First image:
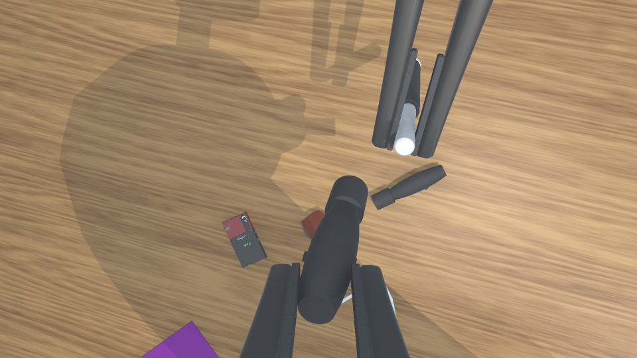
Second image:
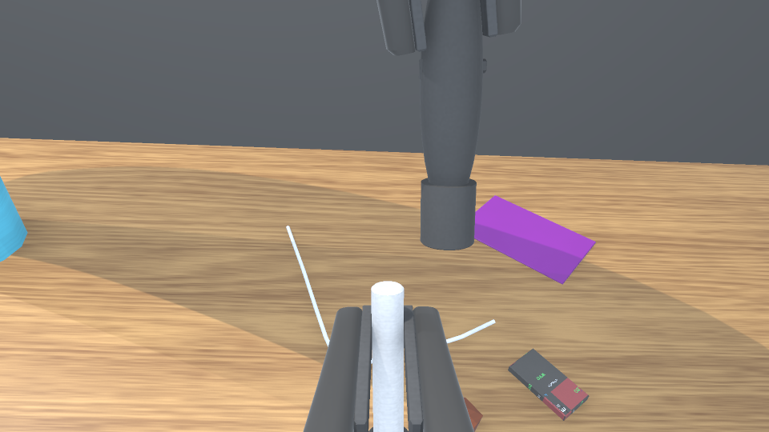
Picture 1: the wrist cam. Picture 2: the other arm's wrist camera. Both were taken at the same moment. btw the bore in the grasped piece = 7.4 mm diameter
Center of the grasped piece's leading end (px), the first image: (350, 190)
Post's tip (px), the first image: (404, 147)
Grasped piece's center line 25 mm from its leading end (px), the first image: (339, 229)
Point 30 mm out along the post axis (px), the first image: (400, 190)
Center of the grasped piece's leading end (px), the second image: (447, 241)
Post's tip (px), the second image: (387, 286)
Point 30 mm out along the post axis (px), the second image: (386, 146)
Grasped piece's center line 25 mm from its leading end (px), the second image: (449, 142)
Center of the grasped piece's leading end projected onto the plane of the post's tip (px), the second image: (446, 253)
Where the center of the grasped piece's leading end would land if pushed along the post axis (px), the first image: (351, 186)
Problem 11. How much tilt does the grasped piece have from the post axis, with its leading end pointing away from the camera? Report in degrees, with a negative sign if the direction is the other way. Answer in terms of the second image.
+1
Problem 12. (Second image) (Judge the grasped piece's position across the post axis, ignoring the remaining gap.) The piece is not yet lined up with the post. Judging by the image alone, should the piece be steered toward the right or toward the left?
Toward the left
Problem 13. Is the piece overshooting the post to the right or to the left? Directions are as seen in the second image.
right
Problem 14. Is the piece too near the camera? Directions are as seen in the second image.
No
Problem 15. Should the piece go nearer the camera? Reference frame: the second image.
Yes
